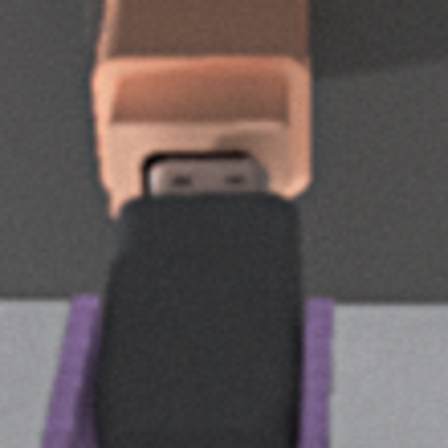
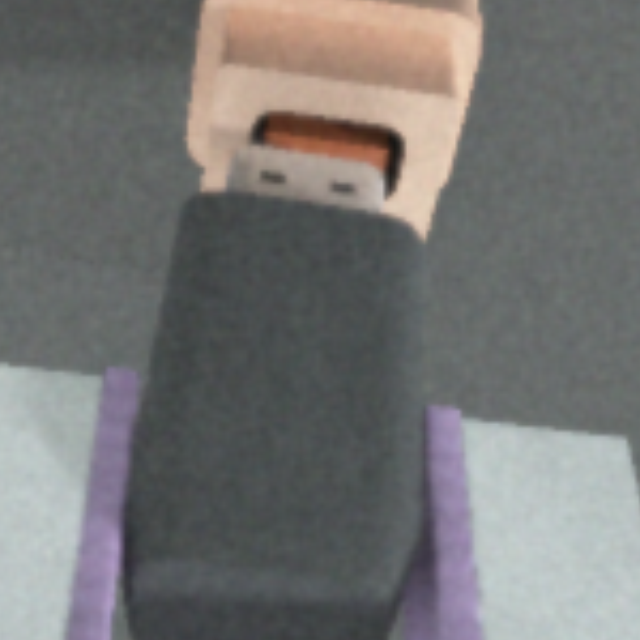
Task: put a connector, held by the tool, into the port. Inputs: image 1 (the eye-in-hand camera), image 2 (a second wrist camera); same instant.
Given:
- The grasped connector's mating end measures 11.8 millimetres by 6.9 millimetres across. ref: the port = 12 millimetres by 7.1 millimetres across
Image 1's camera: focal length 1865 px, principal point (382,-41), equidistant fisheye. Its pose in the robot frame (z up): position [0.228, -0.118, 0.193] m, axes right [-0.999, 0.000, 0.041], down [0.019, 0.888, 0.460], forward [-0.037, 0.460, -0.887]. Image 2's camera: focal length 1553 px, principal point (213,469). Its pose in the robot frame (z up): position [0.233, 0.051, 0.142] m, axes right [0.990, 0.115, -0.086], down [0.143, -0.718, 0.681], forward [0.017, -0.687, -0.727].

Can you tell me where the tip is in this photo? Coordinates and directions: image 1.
(211,188)
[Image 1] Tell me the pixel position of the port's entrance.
(199,179)
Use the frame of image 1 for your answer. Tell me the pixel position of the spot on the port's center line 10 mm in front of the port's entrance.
(195,237)
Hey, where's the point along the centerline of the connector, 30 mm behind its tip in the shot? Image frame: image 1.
(202,376)
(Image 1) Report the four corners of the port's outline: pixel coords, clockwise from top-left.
(137,151), (257,149), (260,207), (142,209)
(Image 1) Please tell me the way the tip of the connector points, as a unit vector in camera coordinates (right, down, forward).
[-0.05, -0.43, 0.90]
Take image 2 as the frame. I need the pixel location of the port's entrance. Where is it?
(325,158)
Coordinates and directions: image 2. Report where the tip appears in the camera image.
(303,190)
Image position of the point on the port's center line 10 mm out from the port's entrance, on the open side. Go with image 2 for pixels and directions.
(320,232)
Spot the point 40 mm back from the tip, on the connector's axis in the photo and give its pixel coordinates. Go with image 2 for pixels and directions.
(262,588)
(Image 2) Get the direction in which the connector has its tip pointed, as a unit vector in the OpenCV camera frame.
[0.10, -0.70, 0.70]
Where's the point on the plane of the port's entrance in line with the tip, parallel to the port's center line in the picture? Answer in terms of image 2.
(305,167)
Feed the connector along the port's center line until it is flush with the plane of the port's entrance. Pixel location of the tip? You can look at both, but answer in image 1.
(212,170)
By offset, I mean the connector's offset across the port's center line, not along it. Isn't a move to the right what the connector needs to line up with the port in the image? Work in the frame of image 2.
Yes
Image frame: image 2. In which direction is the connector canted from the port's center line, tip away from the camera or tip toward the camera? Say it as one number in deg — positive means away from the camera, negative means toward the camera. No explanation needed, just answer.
-1.8
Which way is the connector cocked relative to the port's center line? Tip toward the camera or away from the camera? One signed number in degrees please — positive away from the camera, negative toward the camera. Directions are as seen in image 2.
-1.8
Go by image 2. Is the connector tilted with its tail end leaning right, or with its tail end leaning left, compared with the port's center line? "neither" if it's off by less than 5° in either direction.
neither
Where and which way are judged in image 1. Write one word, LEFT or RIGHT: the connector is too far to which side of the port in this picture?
RIGHT
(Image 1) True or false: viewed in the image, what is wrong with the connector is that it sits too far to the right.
True
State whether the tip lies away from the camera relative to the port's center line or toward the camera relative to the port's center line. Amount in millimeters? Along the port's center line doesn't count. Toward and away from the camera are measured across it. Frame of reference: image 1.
Toward, 1 mm
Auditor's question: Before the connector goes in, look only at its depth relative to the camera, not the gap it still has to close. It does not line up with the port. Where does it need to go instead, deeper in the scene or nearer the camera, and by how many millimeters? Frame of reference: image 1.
Deeper in the scene, 1 mm
